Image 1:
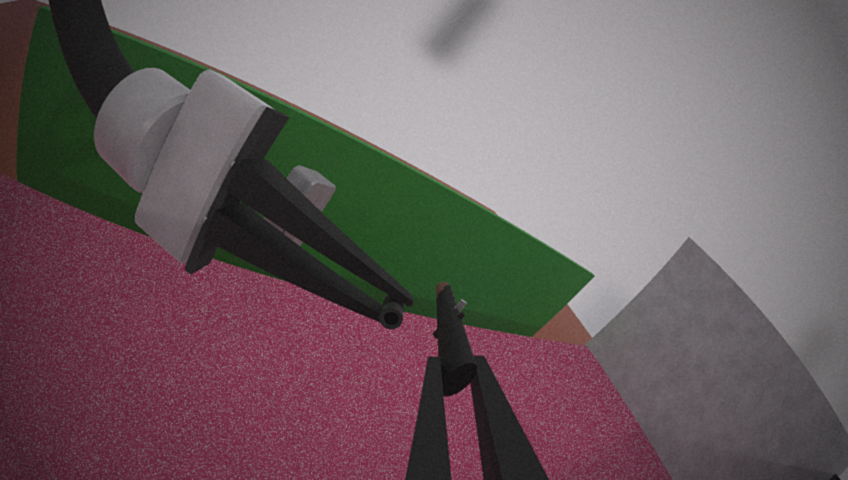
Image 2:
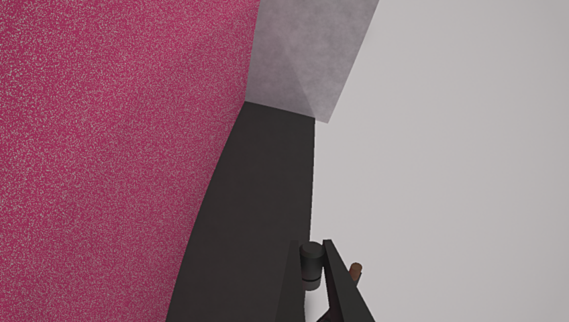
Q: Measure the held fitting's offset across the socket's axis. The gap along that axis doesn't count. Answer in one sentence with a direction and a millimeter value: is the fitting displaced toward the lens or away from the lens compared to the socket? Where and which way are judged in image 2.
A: It is displaced 19 mm away from the lens.
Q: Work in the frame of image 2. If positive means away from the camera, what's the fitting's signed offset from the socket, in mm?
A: +19 mm
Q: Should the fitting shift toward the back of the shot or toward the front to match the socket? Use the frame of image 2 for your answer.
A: Toward the front
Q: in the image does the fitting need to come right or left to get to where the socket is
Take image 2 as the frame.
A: left
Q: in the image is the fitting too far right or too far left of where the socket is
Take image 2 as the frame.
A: too far right
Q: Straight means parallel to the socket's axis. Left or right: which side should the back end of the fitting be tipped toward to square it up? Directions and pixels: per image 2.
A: Right
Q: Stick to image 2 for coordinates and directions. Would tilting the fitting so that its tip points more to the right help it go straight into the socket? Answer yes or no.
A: no
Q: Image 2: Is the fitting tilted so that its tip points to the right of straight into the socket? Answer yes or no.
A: yes
